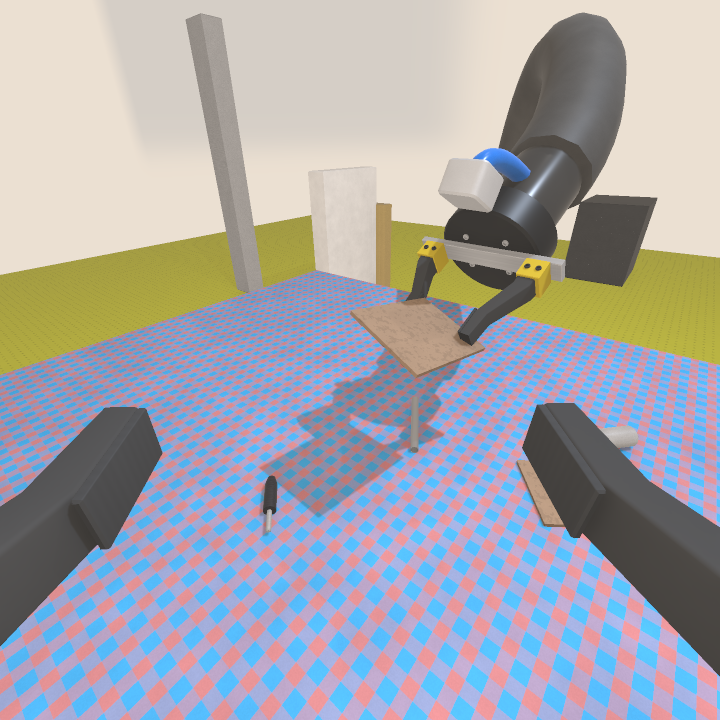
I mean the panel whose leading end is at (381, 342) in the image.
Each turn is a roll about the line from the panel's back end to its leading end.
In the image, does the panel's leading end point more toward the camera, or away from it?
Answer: Toward
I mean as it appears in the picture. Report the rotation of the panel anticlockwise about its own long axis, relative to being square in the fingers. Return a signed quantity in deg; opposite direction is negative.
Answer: -21
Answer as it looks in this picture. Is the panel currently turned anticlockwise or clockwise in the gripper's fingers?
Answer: Clockwise
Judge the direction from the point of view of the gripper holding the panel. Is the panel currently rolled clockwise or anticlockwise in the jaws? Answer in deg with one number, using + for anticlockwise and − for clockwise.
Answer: +21
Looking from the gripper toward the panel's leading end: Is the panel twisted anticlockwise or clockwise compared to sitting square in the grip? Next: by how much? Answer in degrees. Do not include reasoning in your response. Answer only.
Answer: 21 degrees anticlockwise
